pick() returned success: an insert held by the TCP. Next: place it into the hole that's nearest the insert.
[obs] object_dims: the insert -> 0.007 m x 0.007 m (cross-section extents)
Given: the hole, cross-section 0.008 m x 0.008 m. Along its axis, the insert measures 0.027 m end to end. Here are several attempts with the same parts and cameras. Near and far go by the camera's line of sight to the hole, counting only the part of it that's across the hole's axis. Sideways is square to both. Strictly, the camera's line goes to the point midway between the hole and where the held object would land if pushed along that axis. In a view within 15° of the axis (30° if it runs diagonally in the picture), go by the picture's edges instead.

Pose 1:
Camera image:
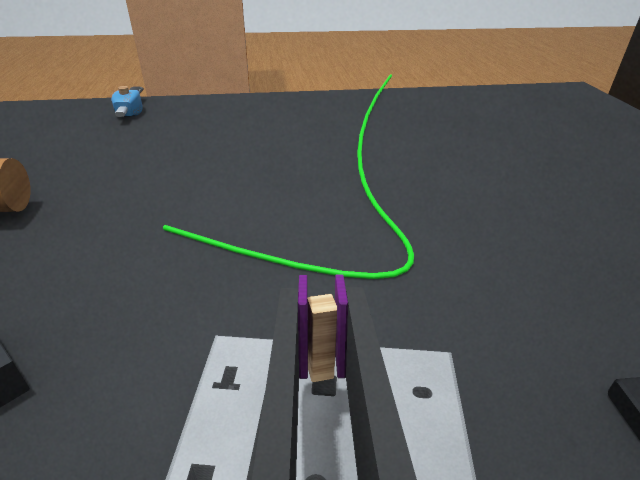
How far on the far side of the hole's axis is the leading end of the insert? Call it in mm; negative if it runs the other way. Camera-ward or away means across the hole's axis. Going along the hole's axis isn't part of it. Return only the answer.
-4

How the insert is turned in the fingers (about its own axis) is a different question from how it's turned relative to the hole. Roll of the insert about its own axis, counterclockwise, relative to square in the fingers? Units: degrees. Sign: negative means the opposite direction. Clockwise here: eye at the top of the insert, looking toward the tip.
12

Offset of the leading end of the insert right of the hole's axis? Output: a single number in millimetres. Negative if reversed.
-1
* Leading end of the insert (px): (320, 371)
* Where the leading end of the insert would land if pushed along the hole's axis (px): (319, 395)

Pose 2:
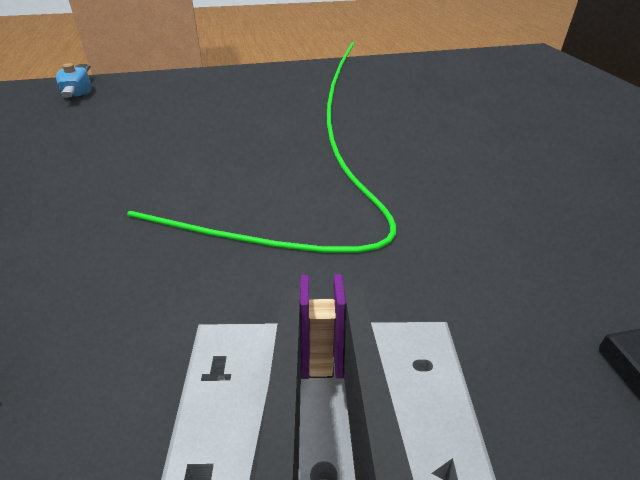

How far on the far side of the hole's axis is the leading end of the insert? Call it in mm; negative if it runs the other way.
0

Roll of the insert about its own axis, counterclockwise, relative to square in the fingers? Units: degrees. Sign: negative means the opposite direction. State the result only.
0

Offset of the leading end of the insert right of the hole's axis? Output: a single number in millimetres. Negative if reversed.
0
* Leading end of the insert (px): (320, 366)
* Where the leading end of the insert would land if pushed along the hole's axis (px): (320, 366)

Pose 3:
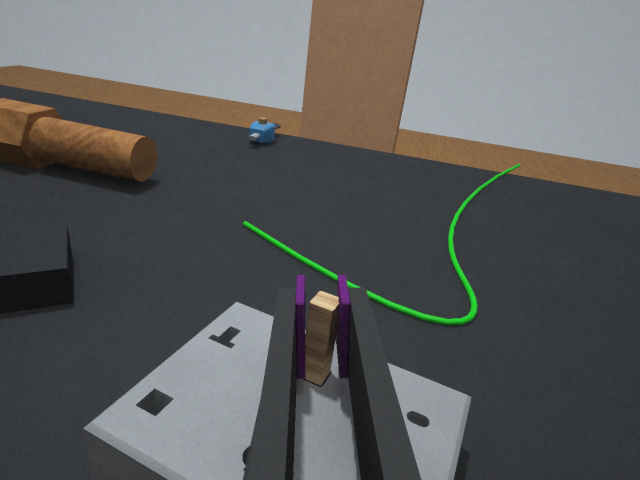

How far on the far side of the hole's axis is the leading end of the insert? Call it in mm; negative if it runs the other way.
0

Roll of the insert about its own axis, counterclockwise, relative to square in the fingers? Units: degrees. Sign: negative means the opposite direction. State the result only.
-27

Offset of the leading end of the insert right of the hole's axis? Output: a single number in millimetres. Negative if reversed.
0
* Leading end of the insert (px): (315, 373)
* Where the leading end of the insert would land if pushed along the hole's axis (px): (315, 374)

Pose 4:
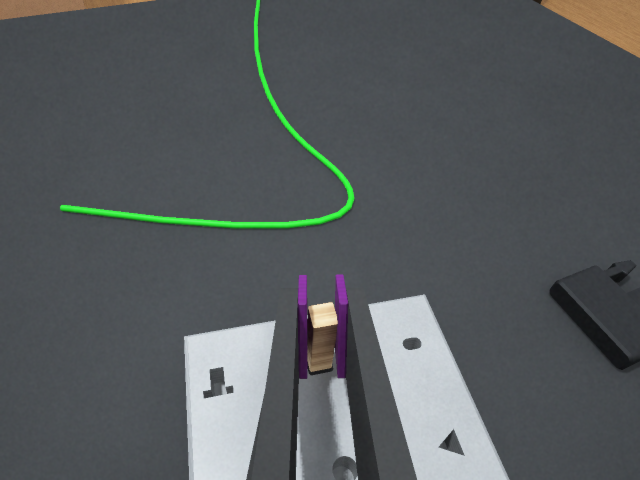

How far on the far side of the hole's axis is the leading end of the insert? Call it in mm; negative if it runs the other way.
0

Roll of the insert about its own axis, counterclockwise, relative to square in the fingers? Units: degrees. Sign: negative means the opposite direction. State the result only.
12

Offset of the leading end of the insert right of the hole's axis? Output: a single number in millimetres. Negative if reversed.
0
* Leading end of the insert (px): (318, 359)
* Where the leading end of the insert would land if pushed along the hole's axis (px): (318, 361)

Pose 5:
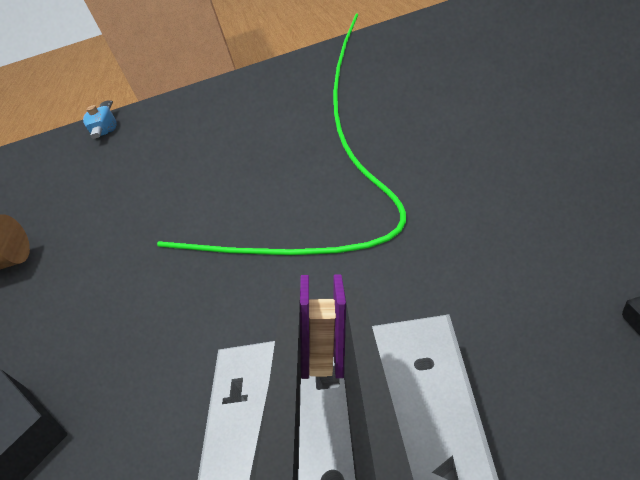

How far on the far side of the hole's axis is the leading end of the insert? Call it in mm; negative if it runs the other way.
-2

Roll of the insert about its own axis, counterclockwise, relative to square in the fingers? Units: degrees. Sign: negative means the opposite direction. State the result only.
0
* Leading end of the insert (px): (320, 366)
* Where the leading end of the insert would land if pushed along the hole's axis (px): (328, 383)

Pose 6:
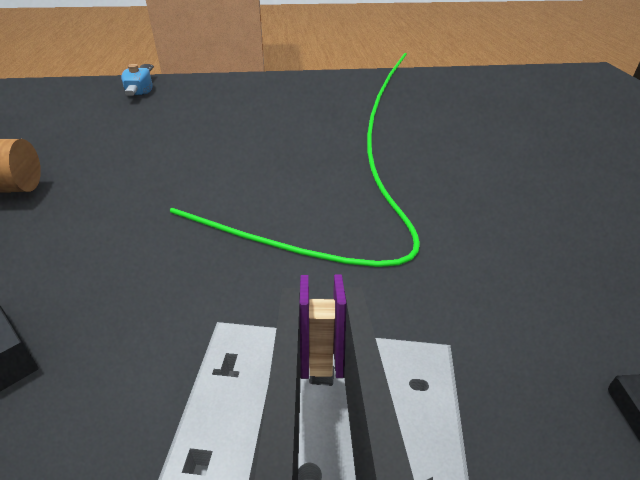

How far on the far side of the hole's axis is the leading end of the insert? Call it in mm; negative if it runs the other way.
-4

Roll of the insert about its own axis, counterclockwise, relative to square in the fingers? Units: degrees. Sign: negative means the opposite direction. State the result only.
-2

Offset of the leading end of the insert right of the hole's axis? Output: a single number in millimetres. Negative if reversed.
0
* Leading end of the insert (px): (320, 366)
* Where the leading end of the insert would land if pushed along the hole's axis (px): (320, 384)

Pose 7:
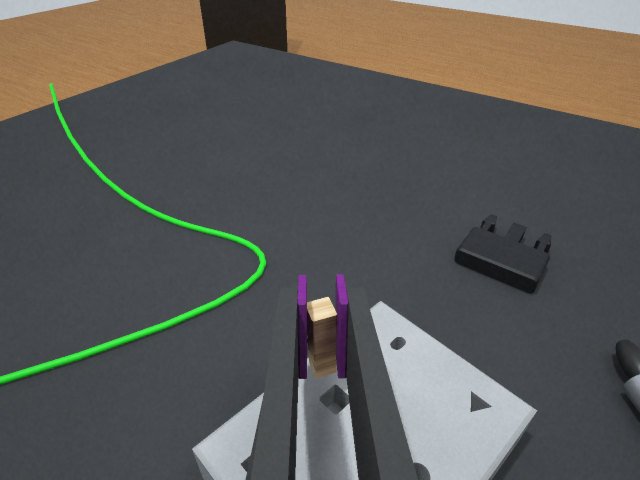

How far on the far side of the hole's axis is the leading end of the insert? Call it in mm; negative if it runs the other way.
4

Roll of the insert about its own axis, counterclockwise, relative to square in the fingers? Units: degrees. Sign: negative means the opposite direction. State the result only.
17

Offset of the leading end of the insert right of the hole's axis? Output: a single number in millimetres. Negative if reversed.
-4
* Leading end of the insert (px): (322, 366)
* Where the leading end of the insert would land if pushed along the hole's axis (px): (322, 387)
